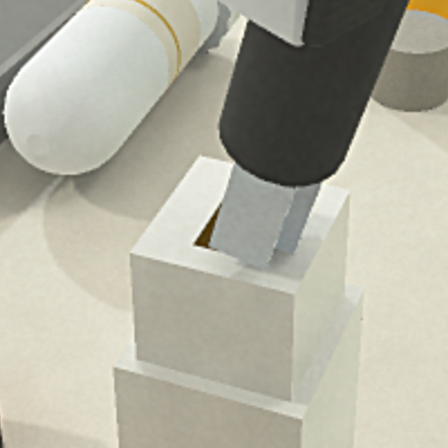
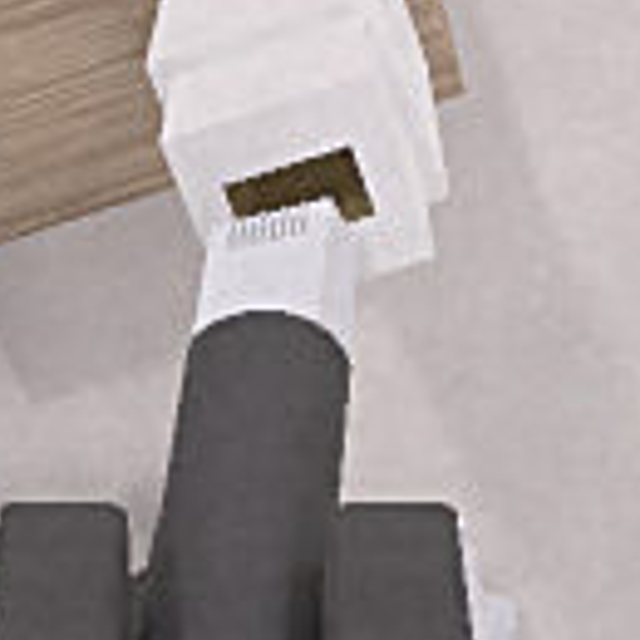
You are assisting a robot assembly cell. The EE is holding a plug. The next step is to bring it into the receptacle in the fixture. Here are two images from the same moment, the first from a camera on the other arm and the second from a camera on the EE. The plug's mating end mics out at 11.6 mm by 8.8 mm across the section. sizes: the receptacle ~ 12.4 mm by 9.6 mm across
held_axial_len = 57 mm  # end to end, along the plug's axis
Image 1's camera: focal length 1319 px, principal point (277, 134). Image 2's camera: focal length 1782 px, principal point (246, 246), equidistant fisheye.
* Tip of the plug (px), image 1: (254, 221)
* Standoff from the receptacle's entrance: 2.0 mm
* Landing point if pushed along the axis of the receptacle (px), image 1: (254, 235)
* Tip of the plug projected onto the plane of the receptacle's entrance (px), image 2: (285, 226)
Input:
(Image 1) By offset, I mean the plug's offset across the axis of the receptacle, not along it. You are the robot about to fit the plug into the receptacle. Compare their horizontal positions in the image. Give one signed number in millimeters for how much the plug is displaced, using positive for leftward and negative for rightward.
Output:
-1.2 mm
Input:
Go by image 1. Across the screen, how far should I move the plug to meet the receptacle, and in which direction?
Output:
1.2 mm to the left
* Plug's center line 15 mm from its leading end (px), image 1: (283, 136)
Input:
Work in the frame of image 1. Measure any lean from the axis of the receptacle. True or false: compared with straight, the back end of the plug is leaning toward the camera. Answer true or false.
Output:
true
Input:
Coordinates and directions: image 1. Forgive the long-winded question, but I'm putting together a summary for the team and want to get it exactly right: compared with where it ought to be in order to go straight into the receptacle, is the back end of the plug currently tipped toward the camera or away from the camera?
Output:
Toward
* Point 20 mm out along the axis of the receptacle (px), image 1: (244, 69)
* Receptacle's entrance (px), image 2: (299, 200)
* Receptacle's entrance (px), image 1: (243, 220)
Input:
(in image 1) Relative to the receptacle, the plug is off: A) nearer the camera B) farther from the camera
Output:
A
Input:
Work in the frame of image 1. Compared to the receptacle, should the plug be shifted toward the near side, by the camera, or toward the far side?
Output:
Toward the far side, 2.7 mm.
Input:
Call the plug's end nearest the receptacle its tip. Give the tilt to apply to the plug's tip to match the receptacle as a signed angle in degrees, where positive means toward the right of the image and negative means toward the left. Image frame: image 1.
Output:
+11.1°
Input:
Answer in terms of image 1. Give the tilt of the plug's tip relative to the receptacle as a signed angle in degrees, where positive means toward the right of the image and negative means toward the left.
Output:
-11.1°
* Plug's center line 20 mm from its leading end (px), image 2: (263, 405)
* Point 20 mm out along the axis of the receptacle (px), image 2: (298, 305)
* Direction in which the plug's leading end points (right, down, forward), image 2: [0.10, -0.71, 0.70]
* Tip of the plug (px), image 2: (285, 235)
